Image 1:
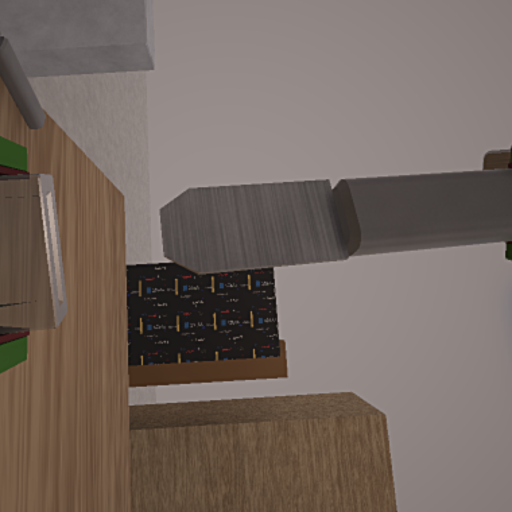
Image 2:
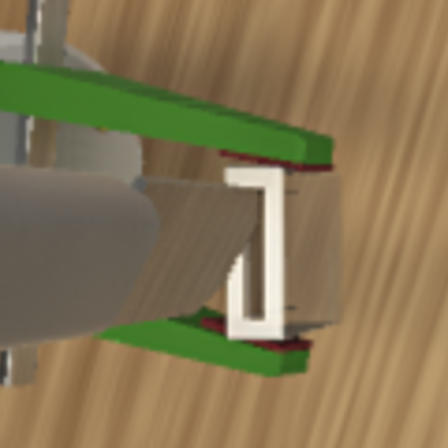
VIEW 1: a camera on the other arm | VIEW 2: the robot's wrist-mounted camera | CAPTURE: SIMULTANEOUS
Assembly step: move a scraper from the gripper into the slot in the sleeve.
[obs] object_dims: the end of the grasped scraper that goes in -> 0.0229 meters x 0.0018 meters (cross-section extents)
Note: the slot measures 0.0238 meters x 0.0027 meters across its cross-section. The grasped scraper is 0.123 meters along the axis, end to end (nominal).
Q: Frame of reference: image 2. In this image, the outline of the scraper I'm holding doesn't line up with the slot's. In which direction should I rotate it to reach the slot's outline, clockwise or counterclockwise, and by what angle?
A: Counterclockwise, 30°.
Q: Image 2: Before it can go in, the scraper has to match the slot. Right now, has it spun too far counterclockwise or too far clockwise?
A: clockwise
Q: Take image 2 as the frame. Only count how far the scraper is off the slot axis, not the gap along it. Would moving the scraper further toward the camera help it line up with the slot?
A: No
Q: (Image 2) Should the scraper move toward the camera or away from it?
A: away
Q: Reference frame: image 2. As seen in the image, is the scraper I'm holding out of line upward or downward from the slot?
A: upward
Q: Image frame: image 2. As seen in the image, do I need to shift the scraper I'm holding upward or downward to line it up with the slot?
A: downward
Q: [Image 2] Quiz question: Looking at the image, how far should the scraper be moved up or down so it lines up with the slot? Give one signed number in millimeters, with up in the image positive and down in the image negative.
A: -1 mm
